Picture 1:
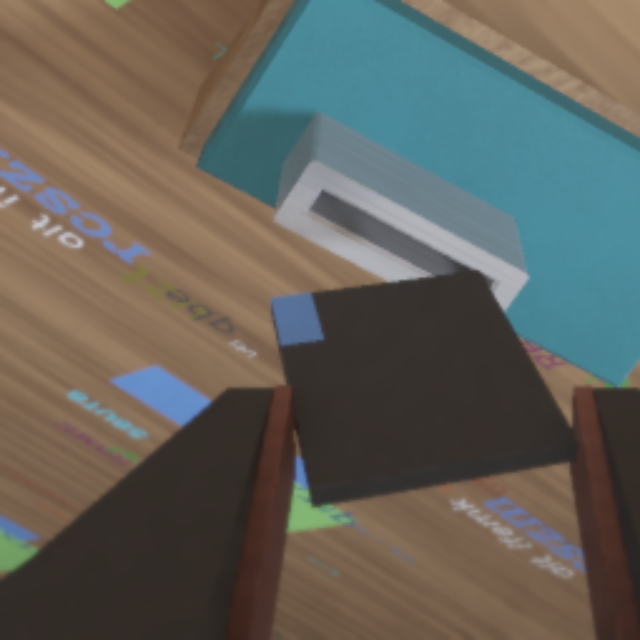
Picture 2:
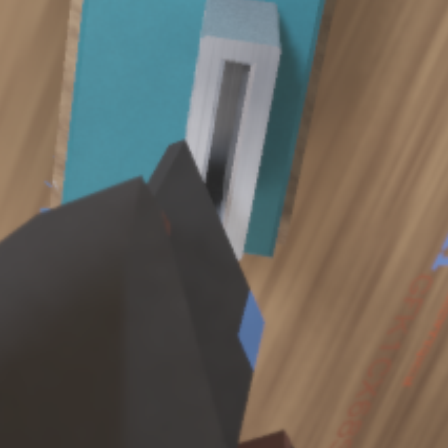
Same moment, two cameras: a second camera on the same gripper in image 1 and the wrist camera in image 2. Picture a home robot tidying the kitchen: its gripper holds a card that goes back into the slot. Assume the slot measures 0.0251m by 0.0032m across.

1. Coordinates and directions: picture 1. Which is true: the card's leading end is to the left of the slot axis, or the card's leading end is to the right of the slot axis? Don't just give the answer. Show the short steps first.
Leading end at [377, 291], slot at [402, 248]
Gap along the axis ≈ 11.7 mm
Pushed straight in, it lands at [376, 236]
Its miss has a component of 25.9 px to the left
Scale that way ≈ 8.12 px/mm
Offset = 25.9 / 8.12 = 3.2 mm
Answer: left

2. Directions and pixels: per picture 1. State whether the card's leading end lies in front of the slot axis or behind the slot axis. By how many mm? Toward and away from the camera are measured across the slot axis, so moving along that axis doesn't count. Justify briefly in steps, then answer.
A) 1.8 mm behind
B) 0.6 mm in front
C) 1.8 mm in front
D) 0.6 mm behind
Picture 1: leading end at [377, 291], slot at [402, 248]
Picture 2: leading end at [217, 233], slot at [222, 153]
Let g be the gap along the axis, d the offset away from picture 1's camera, and s the offset to the right in picture 1
s ≈ -3.2 mm
In picture 1 it looks 4.5 mm out along the axis: 0.52 g + 0.86 d + 0.02 s = 4.5
In picture 2 it looks 9.2 mm out along the axis: 0.52 g - 0.39 d - 0.76 s = 9.2
Solving: g = 11.7 mm, d = -1.8 mm
Answer: C

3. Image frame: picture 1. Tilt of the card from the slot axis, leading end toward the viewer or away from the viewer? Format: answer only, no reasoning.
away

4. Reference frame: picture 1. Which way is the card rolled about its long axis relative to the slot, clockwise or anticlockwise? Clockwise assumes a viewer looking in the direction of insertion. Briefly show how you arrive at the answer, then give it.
Across its leading end, its midline runs from [270, 305] to [479, 277]
Matched to the slot, that would run from [285, 250] to [463, 329]
So it's rolled about 32° anticlockwise
Answer: anticlockwise
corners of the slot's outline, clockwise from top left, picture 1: [322, 191], [494, 283], [481, 303], [308, 212]
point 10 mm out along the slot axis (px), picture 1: [405, 294]
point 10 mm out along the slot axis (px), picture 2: [220, 198]
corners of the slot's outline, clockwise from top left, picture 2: [225, 63], [250, 66], [220, 237], [196, 233]
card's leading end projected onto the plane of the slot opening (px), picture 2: [220, 177]

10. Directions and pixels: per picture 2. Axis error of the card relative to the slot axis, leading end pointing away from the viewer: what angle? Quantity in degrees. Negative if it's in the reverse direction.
8

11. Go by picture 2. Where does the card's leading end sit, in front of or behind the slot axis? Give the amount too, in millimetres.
behind, 3.7 mm

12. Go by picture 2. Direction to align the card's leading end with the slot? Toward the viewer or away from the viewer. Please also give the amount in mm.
toward, 3.7 mm
